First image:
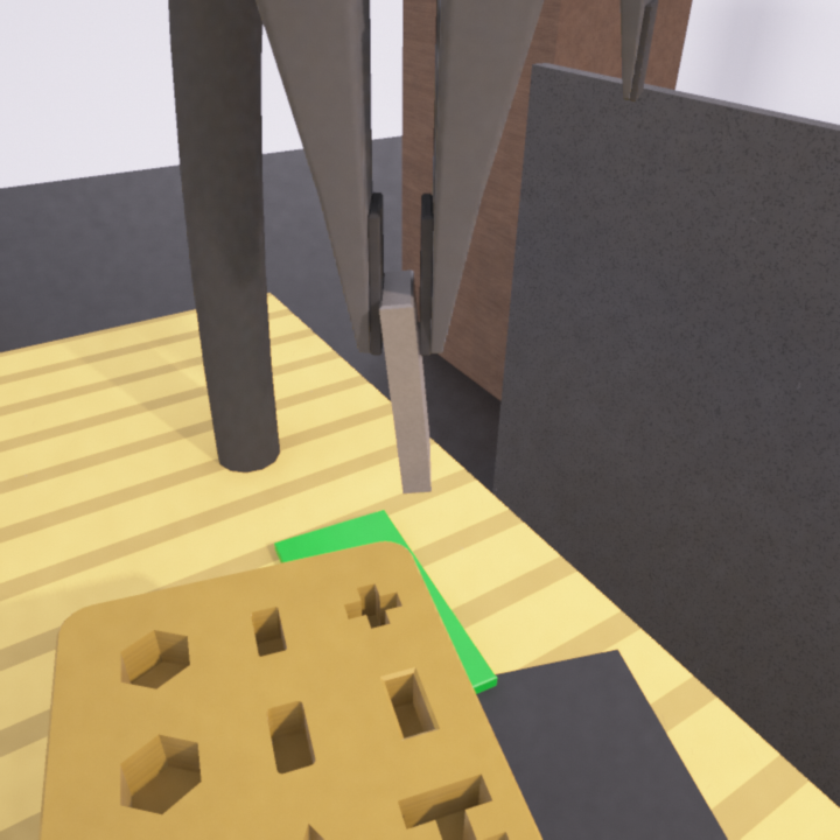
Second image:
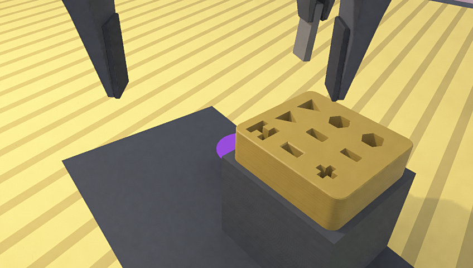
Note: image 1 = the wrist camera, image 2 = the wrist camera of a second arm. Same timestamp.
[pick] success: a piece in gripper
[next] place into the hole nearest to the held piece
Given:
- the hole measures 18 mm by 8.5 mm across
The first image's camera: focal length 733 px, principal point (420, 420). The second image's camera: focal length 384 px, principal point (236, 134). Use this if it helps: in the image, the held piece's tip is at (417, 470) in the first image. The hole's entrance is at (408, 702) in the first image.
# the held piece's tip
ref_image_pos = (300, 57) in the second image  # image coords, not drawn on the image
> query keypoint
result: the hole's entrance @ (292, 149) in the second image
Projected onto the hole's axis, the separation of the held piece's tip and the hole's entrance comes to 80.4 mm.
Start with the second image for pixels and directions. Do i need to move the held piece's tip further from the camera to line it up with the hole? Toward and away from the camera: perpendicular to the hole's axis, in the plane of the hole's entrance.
no
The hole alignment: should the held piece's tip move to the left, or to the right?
right
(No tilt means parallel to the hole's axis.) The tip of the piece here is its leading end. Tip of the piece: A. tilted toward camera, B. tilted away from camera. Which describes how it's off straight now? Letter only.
A
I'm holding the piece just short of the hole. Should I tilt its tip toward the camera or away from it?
Away from the camera.
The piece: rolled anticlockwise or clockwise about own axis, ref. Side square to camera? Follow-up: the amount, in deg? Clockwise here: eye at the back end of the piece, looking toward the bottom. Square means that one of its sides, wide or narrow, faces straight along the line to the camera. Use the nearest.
anticlockwise, 36°
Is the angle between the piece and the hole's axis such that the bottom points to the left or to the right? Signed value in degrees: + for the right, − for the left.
-5
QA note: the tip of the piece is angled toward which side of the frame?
Left
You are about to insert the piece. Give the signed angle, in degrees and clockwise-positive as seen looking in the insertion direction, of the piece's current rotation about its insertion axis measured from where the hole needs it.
+19°
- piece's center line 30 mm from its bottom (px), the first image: (402, 336)
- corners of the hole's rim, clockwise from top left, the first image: (383, 678), (413, 670), (435, 726), (403, 736)
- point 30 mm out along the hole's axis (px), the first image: (409, 625)
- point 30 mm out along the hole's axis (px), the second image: (296, 119)
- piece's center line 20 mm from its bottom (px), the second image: (307, 29)
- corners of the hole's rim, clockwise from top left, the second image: (280, 146), (287, 142), (304, 152), (297, 157)
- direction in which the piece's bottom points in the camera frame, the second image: [-0.12, 0.82, 0.56]
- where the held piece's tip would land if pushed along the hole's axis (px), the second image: (289, 147)
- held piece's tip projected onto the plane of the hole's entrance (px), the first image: (413, 714)
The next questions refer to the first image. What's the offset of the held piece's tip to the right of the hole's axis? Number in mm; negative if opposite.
1.2
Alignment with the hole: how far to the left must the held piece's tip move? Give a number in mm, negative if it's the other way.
1.2
